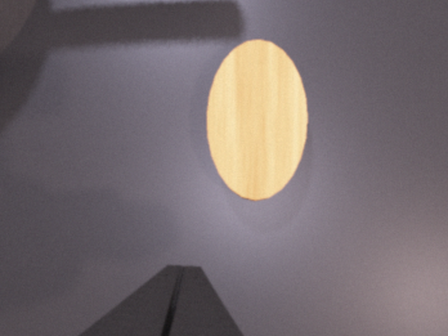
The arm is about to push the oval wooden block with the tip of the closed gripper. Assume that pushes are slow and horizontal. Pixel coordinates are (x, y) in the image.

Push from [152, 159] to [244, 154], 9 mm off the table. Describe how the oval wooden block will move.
It slides, and turns counterclockwise by about 25° (seen from above).
